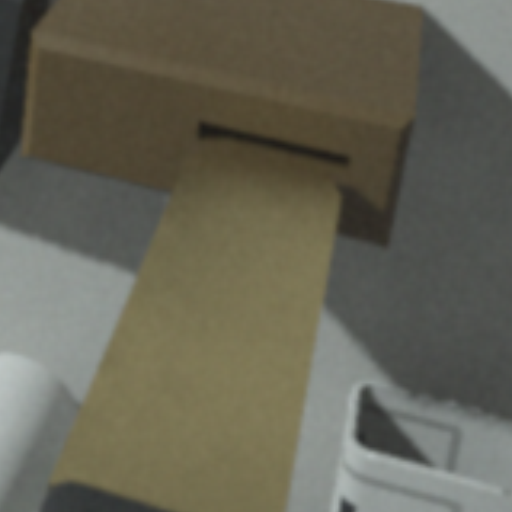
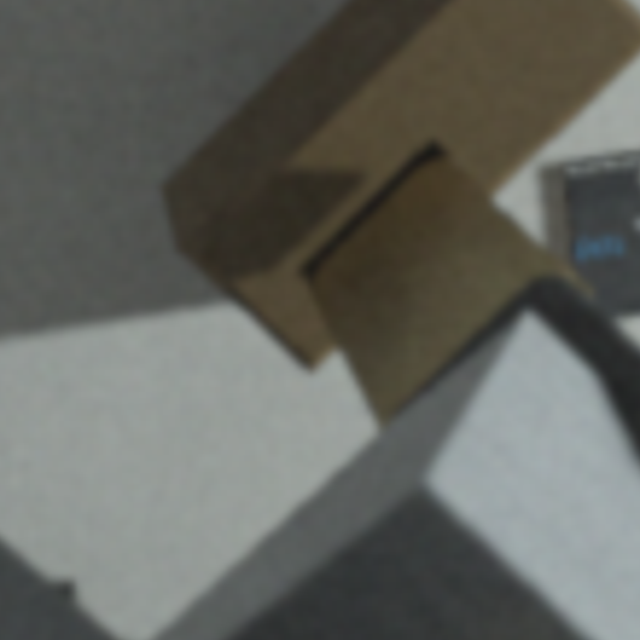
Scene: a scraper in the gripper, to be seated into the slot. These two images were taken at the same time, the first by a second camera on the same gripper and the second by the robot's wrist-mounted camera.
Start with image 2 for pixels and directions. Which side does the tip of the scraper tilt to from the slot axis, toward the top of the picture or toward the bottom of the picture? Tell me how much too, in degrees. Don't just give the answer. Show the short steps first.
Tip at (375, 218)
50 mm back along its center line: (448, 316)
If it were straight, that would be at (447, 315)
The difference has a component of 0.8 px toward the bottom of the picture
At about 10.19 px/mm, that's 0.8 / 10.19 = 0.1 mm
Its back end leans asin(0.1 / 50) = 0° that way
So: 0°
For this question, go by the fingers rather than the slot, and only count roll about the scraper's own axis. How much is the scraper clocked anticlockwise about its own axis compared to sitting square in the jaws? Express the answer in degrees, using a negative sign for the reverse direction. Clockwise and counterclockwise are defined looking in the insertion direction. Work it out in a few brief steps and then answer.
Across its tip, its midline runs from (327, 265) to (423, 171)
Square in the fingers, that would run from (327, 265) to (423, 171)
So it's rolled about 0°
So: 0
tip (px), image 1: (269, 157)
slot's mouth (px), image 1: (271, 147)
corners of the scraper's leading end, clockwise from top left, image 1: (218, 141), (323, 166), (322, 173), (216, 148)
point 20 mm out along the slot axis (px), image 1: (251, 217)
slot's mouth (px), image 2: (373, 213)
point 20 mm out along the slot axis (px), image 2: (398, 247)
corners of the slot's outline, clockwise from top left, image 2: (293, 272), (433, 136), (452, 155), (313, 291)
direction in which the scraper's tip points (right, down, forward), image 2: [-0.20, -0.22, 0.95]
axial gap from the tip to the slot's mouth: 2.9 mm
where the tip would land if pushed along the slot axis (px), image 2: (372, 213)
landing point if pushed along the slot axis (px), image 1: (272, 148)
